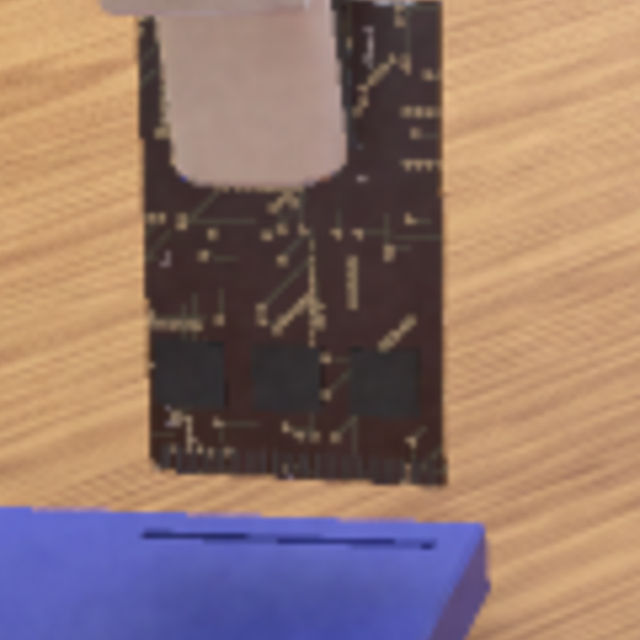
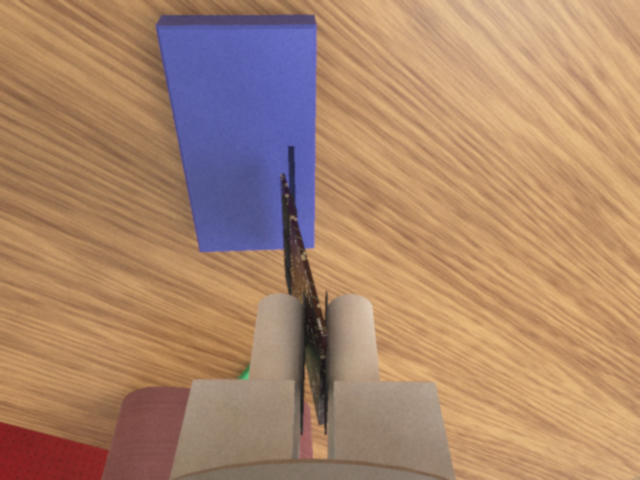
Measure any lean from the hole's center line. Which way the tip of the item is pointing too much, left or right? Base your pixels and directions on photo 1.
It points too much to the left.
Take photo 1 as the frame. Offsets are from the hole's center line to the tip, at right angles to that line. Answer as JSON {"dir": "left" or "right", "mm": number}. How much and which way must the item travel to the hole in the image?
{"dir": "left", "mm": 2.2}
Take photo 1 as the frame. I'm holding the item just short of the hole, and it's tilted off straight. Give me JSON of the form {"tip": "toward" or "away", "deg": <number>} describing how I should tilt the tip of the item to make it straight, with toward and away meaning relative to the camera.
{"tip": "away", "deg": 7}
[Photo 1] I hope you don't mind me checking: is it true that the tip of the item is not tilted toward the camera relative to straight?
No
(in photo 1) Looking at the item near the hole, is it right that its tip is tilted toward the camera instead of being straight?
Yes
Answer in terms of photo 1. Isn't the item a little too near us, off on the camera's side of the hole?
Yes
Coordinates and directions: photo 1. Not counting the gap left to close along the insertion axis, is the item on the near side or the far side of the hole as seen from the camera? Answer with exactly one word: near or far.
near
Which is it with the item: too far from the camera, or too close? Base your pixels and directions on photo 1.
Too close to the camera, 4.1 mm.
